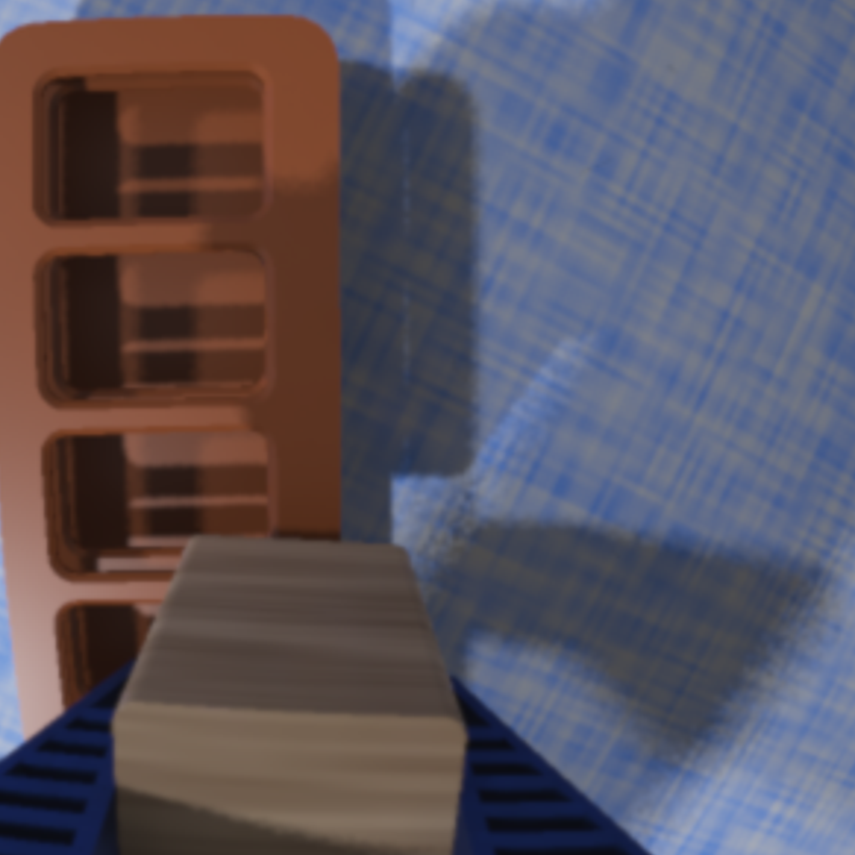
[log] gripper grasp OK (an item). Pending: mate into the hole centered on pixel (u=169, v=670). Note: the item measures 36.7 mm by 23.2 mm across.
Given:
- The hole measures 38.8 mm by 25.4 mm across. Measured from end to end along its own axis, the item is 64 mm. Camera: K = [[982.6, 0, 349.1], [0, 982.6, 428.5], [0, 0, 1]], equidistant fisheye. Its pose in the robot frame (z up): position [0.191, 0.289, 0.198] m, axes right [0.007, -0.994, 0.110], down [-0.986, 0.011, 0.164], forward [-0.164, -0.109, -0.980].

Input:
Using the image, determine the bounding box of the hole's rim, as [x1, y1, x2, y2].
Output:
[59, 603, 276, 732]
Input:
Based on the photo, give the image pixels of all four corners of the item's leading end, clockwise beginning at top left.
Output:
[187, 533], [410, 544], [400, 673], [185, 663]
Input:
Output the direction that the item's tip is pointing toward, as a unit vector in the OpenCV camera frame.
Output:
[-0.04, -0.17, 0.98]
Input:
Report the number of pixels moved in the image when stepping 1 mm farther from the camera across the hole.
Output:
4.9
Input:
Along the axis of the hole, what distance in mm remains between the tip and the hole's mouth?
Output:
13.0 mm
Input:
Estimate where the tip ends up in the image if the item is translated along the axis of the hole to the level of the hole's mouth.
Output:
[291, 581]
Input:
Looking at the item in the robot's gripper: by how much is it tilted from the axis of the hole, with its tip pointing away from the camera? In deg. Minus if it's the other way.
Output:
0
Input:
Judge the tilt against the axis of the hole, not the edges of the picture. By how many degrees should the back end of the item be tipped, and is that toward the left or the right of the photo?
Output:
4°, toward the right.
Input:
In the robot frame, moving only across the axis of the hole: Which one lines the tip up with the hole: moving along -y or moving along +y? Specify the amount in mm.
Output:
22.7 mm +y
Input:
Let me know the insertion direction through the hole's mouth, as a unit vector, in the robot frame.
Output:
[0.00, 0.00, -1.00]
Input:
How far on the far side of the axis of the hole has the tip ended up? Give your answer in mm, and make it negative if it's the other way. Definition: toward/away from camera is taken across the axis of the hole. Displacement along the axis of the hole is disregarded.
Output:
-17.9
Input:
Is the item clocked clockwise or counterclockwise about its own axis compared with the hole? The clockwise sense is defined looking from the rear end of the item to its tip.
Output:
Clockwise
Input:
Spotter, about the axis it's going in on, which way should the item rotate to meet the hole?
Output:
Counterclockwise
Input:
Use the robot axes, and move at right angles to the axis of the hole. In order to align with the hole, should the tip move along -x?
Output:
Yes
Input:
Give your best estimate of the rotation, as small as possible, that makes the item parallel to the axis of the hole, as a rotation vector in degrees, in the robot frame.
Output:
[4, 0, 0]
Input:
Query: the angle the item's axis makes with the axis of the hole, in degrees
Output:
4
